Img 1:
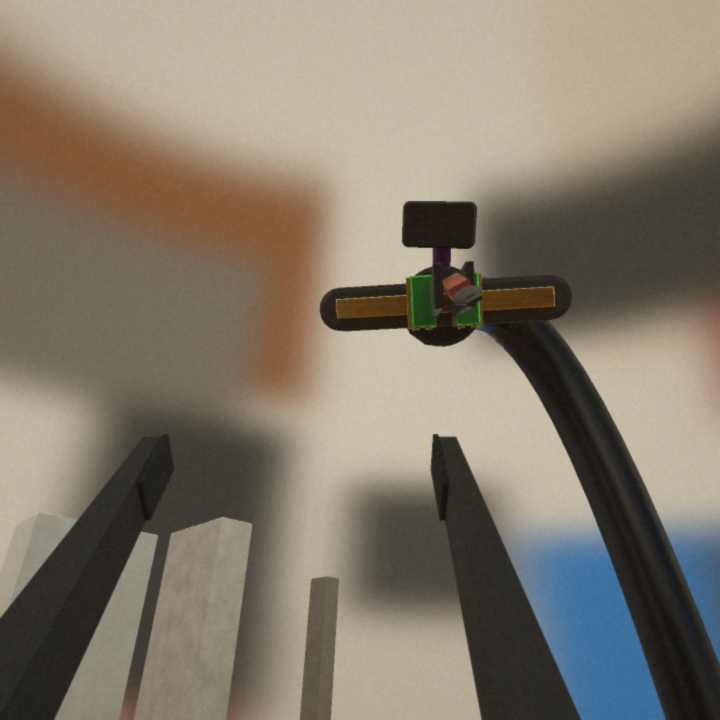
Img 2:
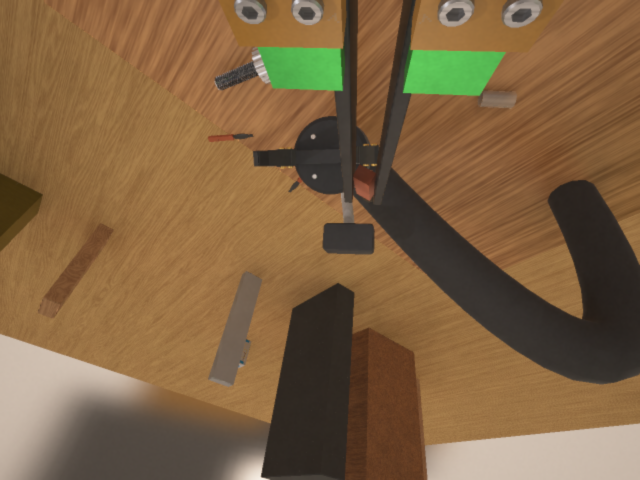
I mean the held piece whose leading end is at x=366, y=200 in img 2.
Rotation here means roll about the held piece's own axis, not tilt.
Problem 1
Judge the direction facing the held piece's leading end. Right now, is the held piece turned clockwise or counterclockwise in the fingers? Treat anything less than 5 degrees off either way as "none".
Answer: counterclockwise
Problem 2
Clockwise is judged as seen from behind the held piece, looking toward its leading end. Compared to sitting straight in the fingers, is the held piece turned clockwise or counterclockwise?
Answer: clockwise
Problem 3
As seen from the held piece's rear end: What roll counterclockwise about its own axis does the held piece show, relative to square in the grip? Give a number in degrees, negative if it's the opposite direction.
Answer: -26
